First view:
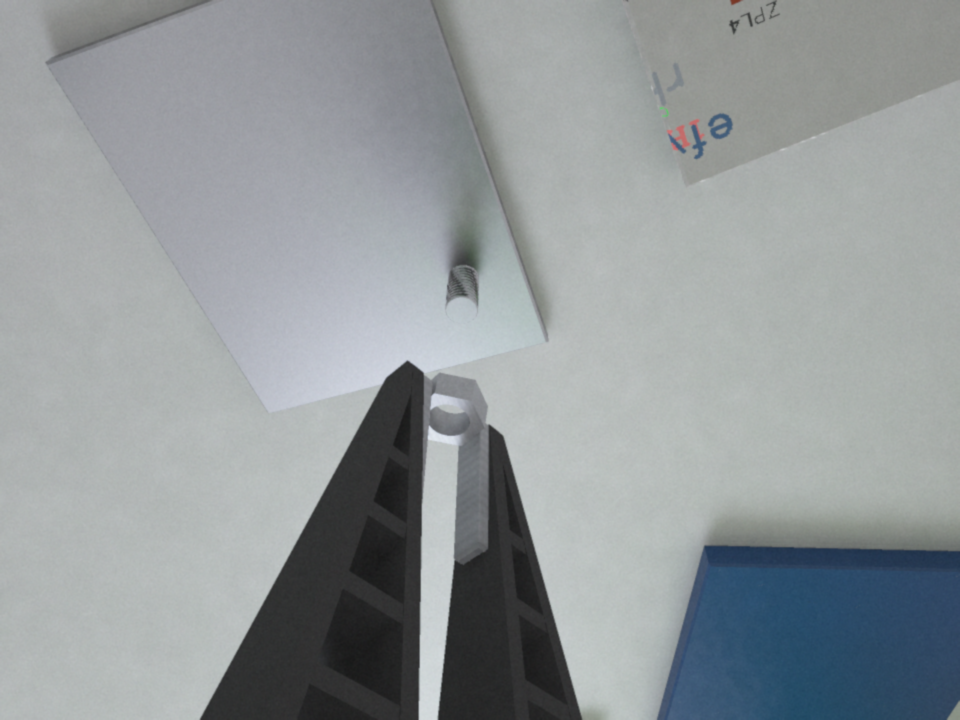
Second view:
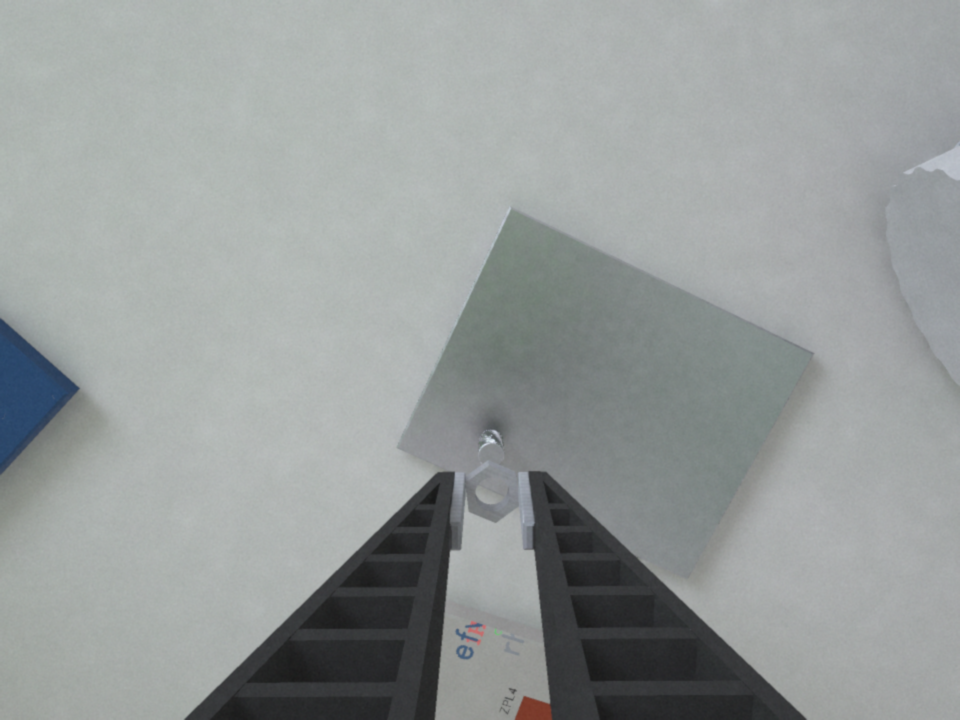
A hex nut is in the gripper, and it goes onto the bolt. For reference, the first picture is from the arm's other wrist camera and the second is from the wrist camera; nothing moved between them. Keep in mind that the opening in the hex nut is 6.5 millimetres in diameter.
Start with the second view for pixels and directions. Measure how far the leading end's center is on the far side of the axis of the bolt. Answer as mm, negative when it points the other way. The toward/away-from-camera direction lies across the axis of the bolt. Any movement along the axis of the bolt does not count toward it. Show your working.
The second view: leading end at [491, 487], bolt at [491, 455]
The first view: leading end at [453, 397], bolt at [461, 310]
Let g be the gap along the axis, d the offset away from the second view's camera, and s the offset to the right in the second view
s ≈ 0.0 mm
In the second view it looks 6.2 mm out along the axis: 0.3 g + 0.95 d = 6.2
In the first view it looks 13.5 mm out along the axis: 0.56 g - 0.61 d - 0.56 s = 13.5
Solving: g = 23.2 mm, d = -0.8 mm
Final answer: -0.8
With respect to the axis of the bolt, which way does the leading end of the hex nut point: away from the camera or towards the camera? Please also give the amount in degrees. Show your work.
Leading end at [491, 487]
10 mm back along its center line: [493, 501]
If it were straight, that would be at [491, 506]
The difference has a component of 5.1 px towards the camera
At about 5.24 px/mm, that's 5.1 / 5.24 = 1.0 mm
Its back end leans asin(1.0 / 10) = 6° that way, so its leading end points away from the camera
Final answer: Away, 6°
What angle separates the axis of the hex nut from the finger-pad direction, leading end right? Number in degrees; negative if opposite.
-2
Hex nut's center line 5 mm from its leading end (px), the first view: [448, 420]
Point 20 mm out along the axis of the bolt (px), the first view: [457, 381]
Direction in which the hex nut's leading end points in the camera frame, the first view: [0.11, -0.64, 0.76]
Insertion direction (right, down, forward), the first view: [0.01, -0.61, 0.79]
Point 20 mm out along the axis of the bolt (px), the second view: [491, 485]
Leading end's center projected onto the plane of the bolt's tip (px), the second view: [491, 452]
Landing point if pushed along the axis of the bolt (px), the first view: [458, 313]
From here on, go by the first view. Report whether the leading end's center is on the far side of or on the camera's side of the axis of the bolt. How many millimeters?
Far side, 0.6 mm
